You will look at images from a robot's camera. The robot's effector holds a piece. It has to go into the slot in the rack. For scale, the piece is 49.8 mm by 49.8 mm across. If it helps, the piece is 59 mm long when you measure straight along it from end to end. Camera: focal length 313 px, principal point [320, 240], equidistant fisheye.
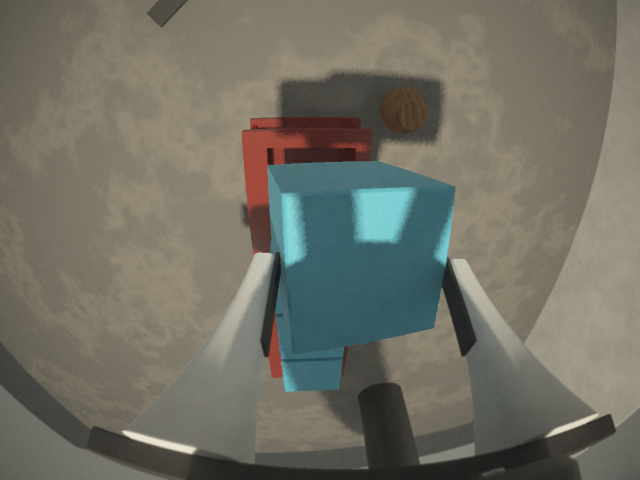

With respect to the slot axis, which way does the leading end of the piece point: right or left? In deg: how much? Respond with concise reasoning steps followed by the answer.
Leading end at [325, 216]
50 mm back along its center line: [363, 262]
If it were straight, that would be at [338, 293]
The difference has a component of 28.4 px right
At about 3.16 px/mm, that's 28.4 / 3.16 = 9.0 mm
Its rear end leans asin(9.0 / 50) = 10° that way, so its leading end points left
So: 10° left
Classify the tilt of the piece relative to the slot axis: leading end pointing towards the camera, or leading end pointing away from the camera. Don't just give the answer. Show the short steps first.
Leading end at [325, 216]
50 mm back along its center line: [363, 262]
If it were straight, that would be at [338, 293]
The difference has a component of 23.0 px towards the camera
At about 2.37 px/mm, that's 23.0 / 2.37 = 9.7 mm
Its rear end leans asin(9.7 / 50) = 11° that way, so its leading end points away from the camera
So: Away
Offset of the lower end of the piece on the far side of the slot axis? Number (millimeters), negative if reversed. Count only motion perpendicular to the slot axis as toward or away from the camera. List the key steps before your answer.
Leading end at [325, 216], slot at [311, 188]
Gap along the axis ≈ 47.5 mm
Pushed straight in, it lands at [318, 177]
Its miss has a component of 10.0 px towards the camera
Scale that way ≈ 1.55 px/mm
Offset = 10.0 / 1.55 = 6.5 mm
So: -6.5
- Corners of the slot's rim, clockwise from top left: [266, 148], [356, 147], [350, 224], [271, 225]
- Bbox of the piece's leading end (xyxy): [269, 162, 376, 270]
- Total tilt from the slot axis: 15°
